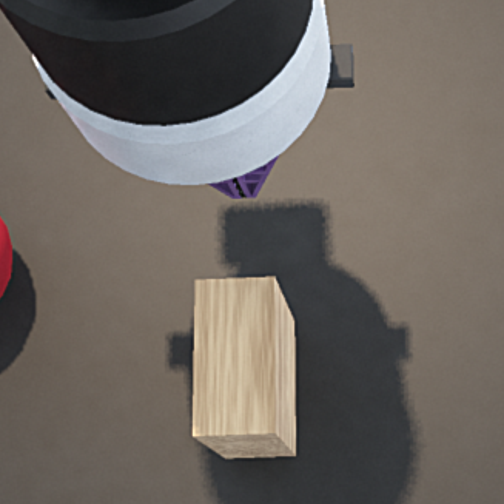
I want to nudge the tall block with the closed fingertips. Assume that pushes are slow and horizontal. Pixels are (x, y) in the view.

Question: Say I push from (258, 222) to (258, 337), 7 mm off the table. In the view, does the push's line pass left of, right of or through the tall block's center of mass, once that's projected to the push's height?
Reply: Through it

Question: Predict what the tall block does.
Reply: It slides along with almost no turn.
